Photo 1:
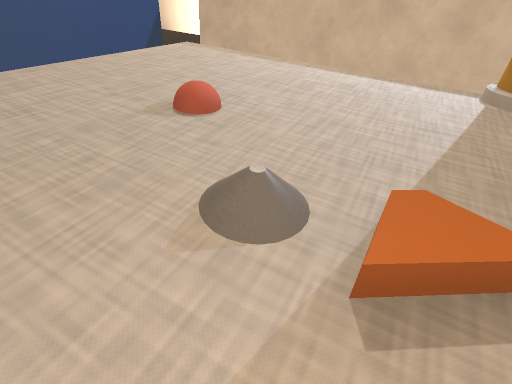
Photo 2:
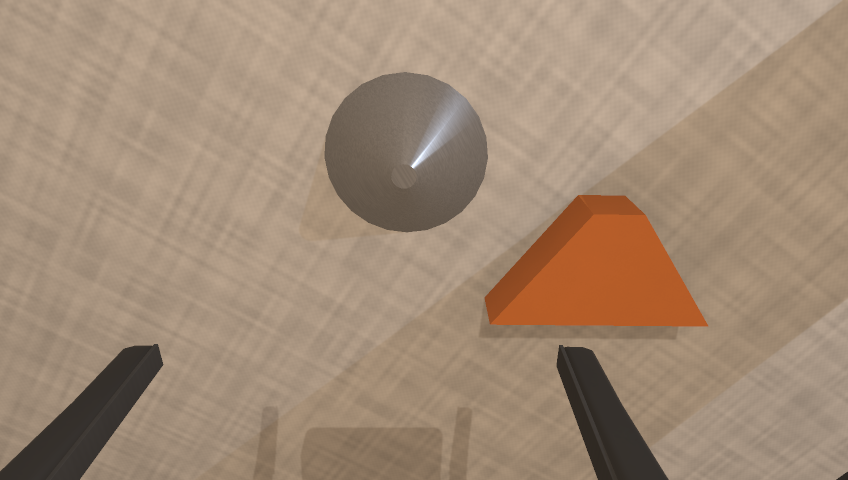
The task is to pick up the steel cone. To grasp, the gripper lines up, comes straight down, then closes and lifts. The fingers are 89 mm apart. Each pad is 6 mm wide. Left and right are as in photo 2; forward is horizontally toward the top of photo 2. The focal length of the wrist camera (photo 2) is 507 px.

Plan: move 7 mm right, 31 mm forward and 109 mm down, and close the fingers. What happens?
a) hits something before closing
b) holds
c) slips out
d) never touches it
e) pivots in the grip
d

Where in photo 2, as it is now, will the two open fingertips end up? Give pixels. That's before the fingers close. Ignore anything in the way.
(290, 116) and (517, 117)

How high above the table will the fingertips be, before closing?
20 mm
